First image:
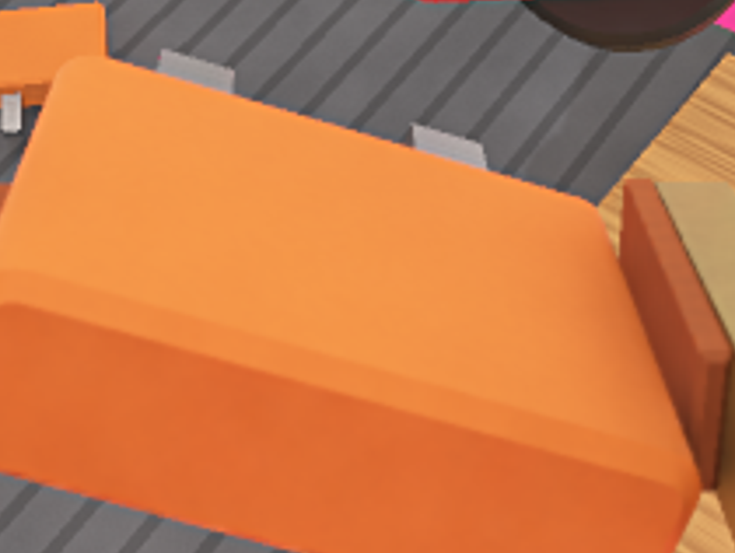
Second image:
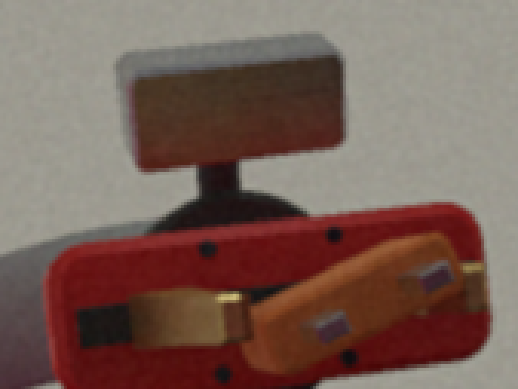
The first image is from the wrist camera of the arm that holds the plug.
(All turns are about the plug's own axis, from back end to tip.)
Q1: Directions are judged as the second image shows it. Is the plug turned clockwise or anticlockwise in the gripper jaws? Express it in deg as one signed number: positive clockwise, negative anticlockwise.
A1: -19
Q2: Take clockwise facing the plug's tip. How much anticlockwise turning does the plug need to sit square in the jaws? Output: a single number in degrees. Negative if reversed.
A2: -19
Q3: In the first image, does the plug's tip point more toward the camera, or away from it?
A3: away
